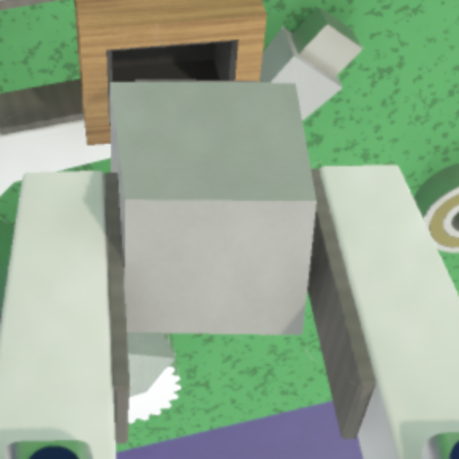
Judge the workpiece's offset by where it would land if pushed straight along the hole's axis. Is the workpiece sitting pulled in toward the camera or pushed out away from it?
Pulled in toward the camera, 1 mm.

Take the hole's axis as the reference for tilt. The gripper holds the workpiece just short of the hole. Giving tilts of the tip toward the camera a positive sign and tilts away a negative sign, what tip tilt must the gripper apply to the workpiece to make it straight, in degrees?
+22°

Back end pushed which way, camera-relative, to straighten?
Away from the camera.

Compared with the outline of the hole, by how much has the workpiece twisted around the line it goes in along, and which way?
Clockwise, 2°.

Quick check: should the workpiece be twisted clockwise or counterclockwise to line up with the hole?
counterclockwise

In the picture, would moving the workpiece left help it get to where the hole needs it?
Yes
